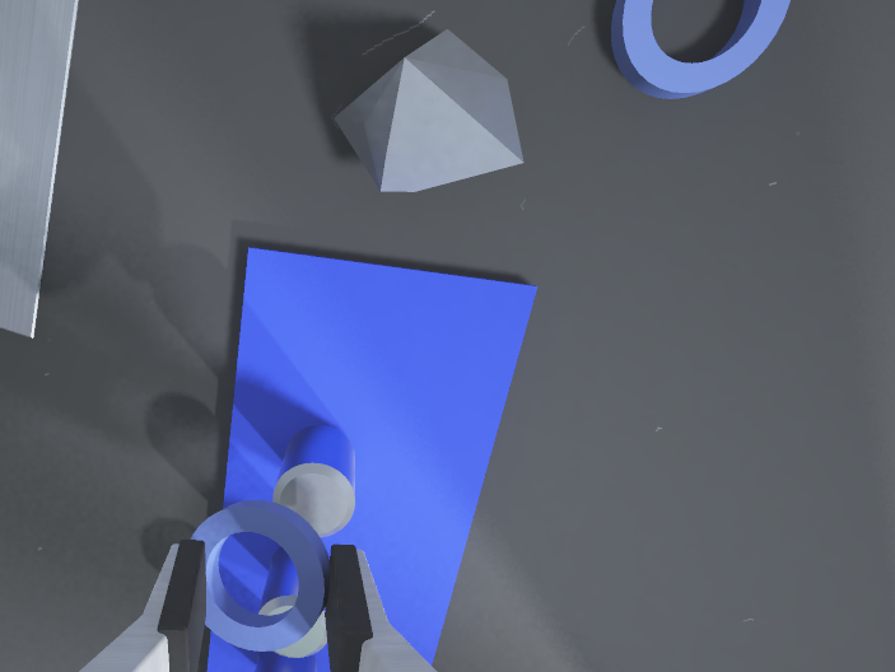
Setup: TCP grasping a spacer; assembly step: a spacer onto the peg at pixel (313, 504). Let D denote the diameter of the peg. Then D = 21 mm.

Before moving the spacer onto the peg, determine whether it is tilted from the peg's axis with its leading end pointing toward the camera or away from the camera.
Away
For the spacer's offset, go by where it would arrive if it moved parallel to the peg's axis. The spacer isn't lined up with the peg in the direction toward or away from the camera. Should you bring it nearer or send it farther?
Nearer
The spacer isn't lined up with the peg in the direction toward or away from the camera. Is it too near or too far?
Too far
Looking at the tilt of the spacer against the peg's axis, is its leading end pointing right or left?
Right
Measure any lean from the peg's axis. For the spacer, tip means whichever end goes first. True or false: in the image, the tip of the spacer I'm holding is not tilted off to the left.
True
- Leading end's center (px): (261,570)
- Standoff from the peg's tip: 15.5 mm
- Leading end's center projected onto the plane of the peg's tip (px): (270,538)
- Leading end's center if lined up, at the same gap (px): (308,533)
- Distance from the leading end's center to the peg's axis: 15.1 mm
